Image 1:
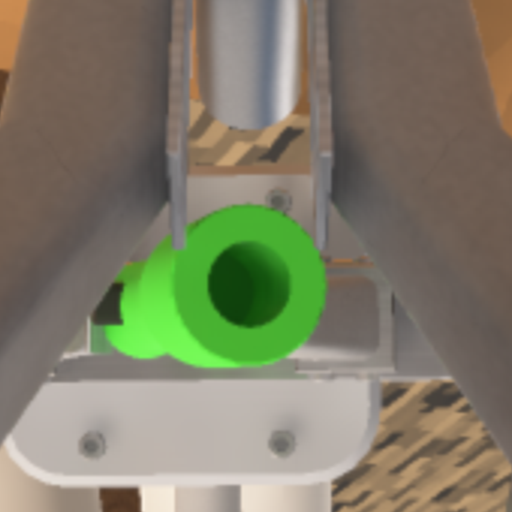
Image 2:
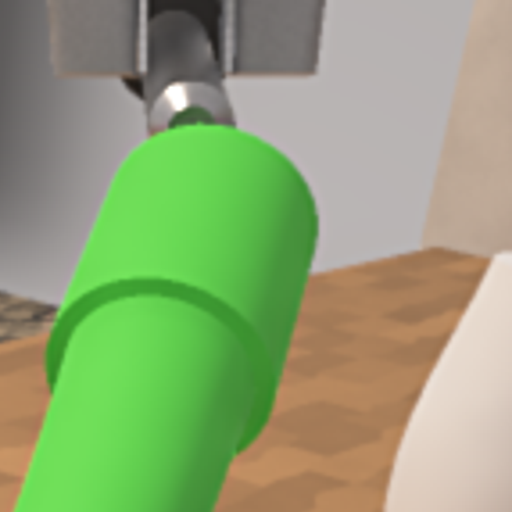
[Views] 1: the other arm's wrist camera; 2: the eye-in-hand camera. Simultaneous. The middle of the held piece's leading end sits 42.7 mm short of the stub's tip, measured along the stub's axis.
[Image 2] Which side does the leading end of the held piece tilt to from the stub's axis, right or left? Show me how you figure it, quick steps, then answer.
Leading end at (212, 220)
30 mm back along its center line: (138, 439)
If it were straight, that would be at (233, 313)
The difference has a component of 89.3 px left
At about 13.98 px/mm, that's 89.3 / 13.98 = 6.4 mm
Its back end leans asin(6.4 / 30) = 12° that way, so its leading end points right
Answer: Right

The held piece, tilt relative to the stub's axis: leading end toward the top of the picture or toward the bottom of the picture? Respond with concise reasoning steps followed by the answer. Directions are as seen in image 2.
Leading end at (212, 220)
30 mm back along its center line: (138, 439)
If it were straight, that would be at (233, 313)
The difference has a component of 136.1 px toward the bottom of the picture
At about 13.62 px/mm, that's 136.1 / 13.62 = 10.0 mm
Its back end leans asin(10.0 / 30) = 19° that way, so its leading end points toward the top of the picture
Answer: Up
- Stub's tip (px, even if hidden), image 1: (249, 95)
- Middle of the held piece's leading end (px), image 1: (249, 284)
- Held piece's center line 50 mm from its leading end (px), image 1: (172, 302)
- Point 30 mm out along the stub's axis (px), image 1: (249, 236)
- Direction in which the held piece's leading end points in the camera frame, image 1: [0.21, -0.21, -0.95]
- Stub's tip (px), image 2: (192, 130)
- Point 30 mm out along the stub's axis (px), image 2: (205, 189)
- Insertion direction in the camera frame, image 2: [0.02, -0.45, 0.89]
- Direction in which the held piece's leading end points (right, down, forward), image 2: [0.23, -0.71, 0.67]
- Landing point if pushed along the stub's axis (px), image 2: (192, 130)
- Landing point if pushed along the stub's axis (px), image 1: (249, 95)

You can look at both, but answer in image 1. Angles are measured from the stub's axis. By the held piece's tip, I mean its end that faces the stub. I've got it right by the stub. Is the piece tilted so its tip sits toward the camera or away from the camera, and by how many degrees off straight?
Tip toward the camera, 20°
